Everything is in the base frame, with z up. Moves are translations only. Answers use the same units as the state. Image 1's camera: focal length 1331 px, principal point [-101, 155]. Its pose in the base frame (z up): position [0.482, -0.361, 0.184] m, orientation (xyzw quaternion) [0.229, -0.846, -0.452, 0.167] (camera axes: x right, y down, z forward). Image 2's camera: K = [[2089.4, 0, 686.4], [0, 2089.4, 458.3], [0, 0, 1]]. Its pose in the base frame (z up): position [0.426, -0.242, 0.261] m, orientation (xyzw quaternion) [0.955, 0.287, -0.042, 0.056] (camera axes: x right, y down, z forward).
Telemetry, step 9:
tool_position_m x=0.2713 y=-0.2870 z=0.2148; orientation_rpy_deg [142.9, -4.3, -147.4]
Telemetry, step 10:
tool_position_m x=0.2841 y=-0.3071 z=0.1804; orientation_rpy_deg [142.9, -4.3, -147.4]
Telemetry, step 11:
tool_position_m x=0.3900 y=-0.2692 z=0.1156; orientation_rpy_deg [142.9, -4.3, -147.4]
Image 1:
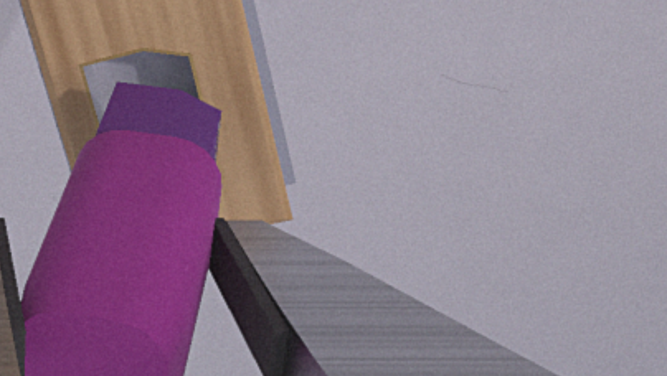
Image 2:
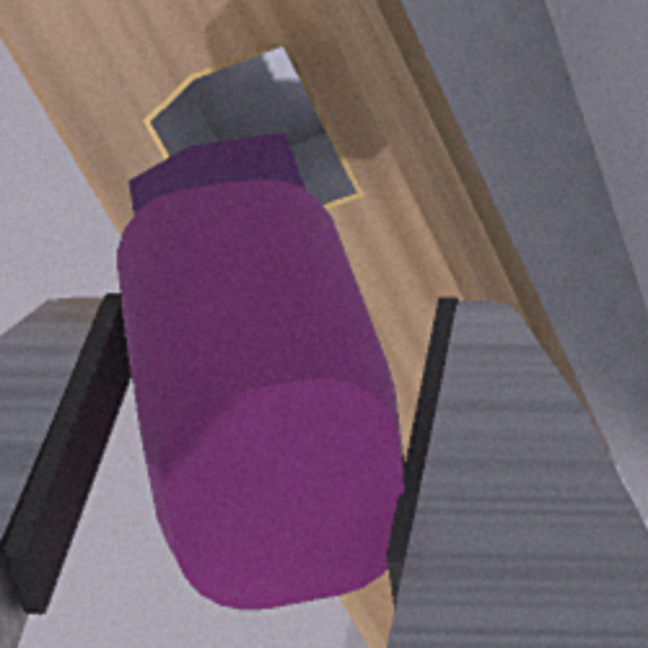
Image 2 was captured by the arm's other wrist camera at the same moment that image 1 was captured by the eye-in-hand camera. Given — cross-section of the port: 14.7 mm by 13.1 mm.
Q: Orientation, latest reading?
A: [142.9, -4.3, -147.4]

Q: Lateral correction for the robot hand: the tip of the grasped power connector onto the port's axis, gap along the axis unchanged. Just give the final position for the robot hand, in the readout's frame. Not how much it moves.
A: x=0.3910 y=-0.2678 z=0.1157

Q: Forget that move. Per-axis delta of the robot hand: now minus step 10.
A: x=0.1059 y=0.0379 z=-0.0648
